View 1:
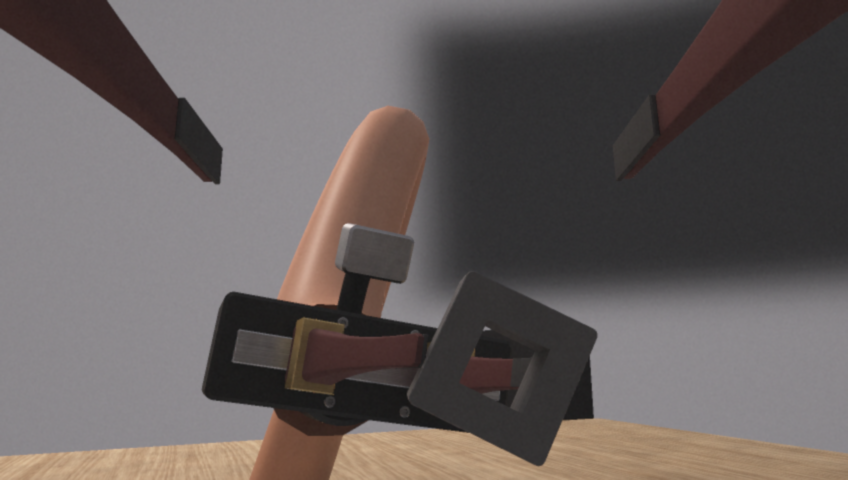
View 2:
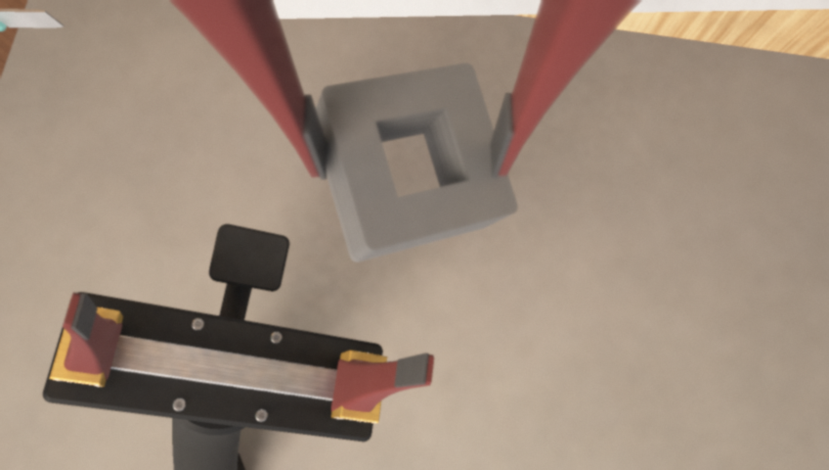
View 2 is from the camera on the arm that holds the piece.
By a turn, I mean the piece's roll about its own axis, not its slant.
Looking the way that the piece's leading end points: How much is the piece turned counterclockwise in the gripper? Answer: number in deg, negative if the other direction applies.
16.8
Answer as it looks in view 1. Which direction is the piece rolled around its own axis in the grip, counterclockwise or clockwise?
Clockwise
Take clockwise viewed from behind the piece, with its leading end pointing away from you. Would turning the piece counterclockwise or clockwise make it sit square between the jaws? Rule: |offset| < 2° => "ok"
Clockwise
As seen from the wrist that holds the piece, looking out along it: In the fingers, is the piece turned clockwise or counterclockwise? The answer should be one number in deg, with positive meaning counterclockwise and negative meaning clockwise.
16.8
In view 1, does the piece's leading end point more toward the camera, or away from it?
Toward
